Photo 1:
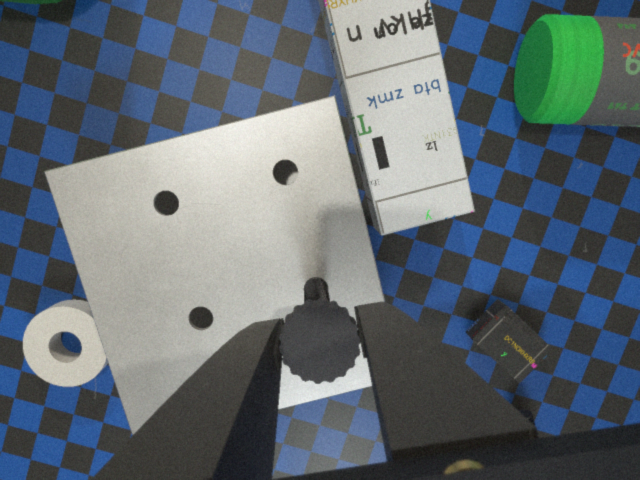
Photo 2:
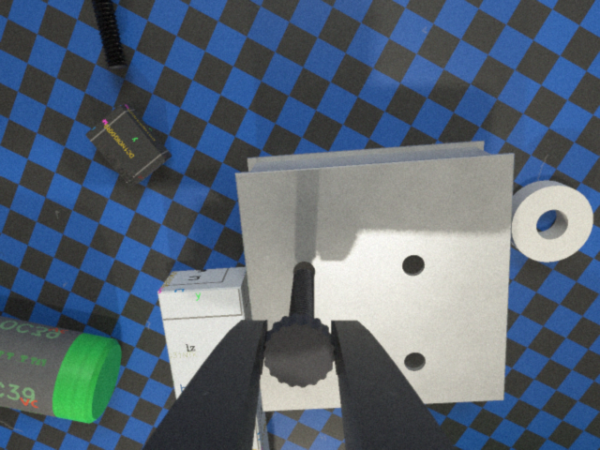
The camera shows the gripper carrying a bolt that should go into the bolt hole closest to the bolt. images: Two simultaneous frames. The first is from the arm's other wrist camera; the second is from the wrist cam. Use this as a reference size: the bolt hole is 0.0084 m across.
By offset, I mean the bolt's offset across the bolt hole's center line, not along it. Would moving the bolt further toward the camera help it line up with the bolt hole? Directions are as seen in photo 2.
Yes

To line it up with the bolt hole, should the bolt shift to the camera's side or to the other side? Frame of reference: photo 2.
the camera's side
